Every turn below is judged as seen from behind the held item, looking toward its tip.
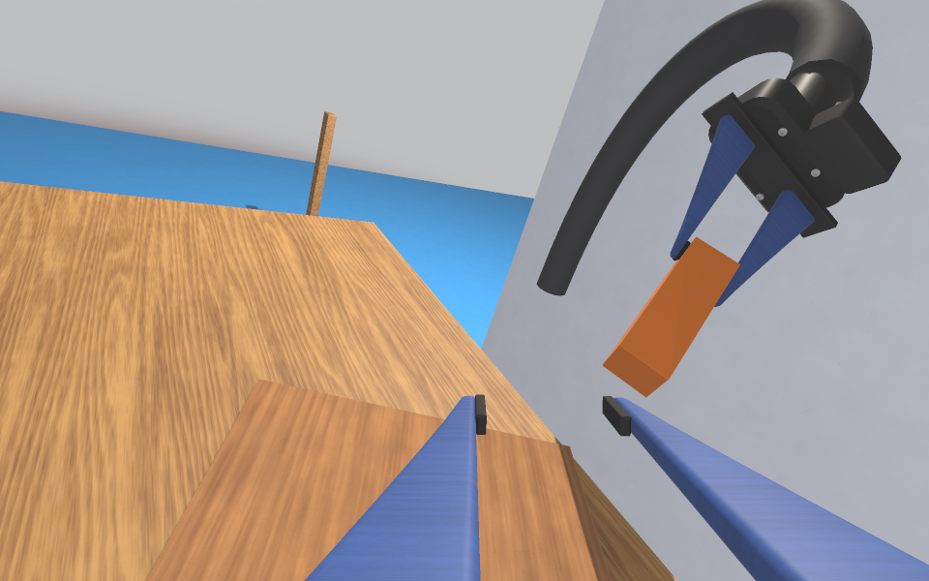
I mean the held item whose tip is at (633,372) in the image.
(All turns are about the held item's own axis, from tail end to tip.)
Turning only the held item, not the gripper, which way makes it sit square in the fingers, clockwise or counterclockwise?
counterclockwise
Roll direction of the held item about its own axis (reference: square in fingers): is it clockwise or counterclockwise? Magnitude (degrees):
clockwise, 23 degrees
